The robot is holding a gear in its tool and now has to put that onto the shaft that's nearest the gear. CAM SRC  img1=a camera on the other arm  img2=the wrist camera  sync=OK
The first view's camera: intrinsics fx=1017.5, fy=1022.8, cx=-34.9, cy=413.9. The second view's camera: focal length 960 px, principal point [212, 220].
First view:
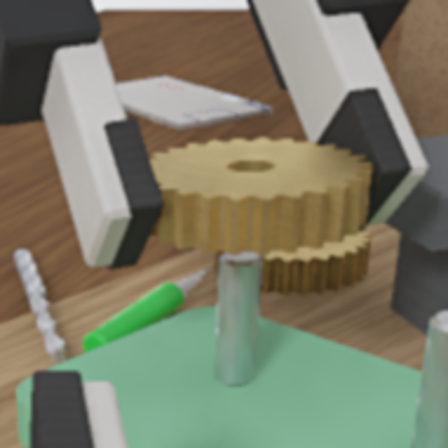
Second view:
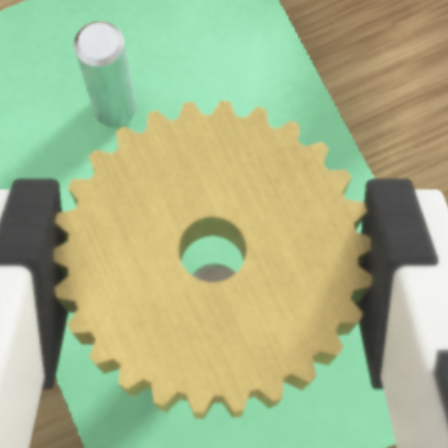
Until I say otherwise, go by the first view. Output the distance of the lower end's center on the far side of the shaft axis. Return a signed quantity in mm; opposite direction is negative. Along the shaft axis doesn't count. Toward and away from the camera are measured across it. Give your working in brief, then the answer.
The first view: lower end at [248, 218], shaft at [241, 254]
The second view: lower end at [212, 266], shaft at [214, 288]
Let g be the gap along the axis, d the offset away from the first view's camera, and s the offset to the right in the first view
s ≈ 1.0 mm
In the first view it looks 7.6 mm out along the axis: 0.94 g + 0.34 d = 7.6
In the second view it looks 3.3 mm out along the axis: 0.22 g - 0.87 d + 0.43 s = 3.3
Solving: g = 8.5 mm, d = -1.1 mm
Final answer: -1.1
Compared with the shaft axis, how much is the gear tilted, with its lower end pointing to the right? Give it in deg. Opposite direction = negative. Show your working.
Lower end at [248, 218]
10 mm back along its center line: [250, 170]
If it were straight, that would be at [250, 170]
The difference has a component of 0.3 px to the left
At about 5.04 px/mm, that's 0.3 / 5.04 = 0.1 mm
Its back end leans asin(0.1 / 10) = 1° that way, so its lower end points to the right
Final answer: 1
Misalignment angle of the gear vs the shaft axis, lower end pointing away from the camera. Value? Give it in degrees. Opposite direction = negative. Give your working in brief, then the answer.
If it were straight, the gear would be seen about 72° from end-on
It's seen about 72° from end-on
Its back end leans 72 - 72 = 0°
Final answer: 0
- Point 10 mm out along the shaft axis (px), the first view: [243, 209]
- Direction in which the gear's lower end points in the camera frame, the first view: [0.08, 0.88, 0.47]
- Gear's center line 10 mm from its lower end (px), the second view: [212, 250]
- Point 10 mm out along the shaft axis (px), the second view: [214, 273]
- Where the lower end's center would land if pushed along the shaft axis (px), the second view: [212, 279]
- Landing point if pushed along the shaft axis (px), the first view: [245, 256]
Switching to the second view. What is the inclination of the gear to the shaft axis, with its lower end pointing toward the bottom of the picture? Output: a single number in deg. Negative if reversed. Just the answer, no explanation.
-1
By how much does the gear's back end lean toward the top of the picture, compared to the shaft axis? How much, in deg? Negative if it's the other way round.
-1
